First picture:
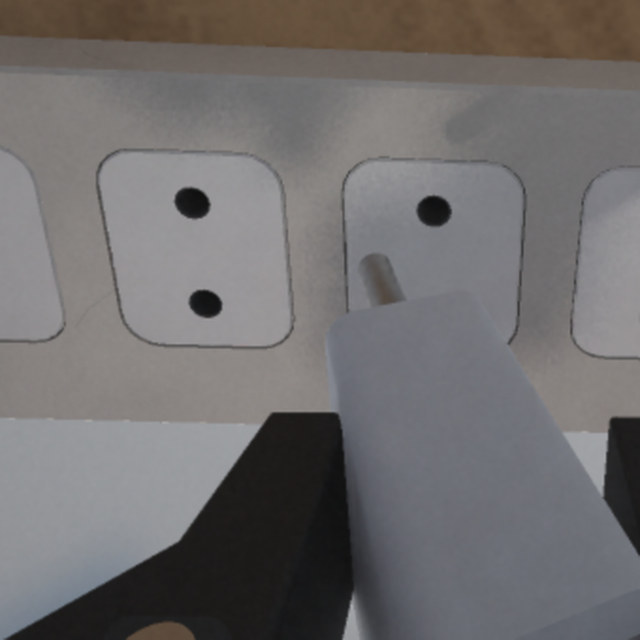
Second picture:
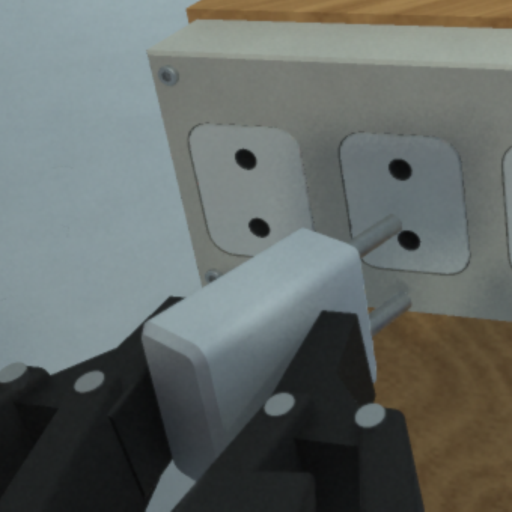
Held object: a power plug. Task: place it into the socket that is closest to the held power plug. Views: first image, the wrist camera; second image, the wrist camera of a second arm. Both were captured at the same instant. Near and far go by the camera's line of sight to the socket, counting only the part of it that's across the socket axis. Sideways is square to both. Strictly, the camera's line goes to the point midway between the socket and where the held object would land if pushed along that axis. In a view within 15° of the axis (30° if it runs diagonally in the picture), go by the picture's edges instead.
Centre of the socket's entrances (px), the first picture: x=433, y=262
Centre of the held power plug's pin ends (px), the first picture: x=375, y=324
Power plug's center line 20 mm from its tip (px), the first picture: x=412, y=430
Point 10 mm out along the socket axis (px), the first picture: x=428, y=295
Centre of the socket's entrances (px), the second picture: x=404, y=205
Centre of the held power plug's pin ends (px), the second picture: x=400, y=261
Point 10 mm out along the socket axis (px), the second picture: x=389, y=228
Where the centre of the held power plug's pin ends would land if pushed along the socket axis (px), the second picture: x=431, y=212
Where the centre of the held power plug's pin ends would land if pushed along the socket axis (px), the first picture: x=395, y=253

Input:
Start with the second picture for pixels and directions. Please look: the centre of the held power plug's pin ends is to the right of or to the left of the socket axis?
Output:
Right

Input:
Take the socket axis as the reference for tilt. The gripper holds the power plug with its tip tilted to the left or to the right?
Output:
The tip is tilted to the right.

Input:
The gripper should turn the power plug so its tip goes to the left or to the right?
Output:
So the tip goes to the left.

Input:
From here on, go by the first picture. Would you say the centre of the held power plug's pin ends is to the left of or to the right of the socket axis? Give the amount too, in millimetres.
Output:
Left, 6.5 mm
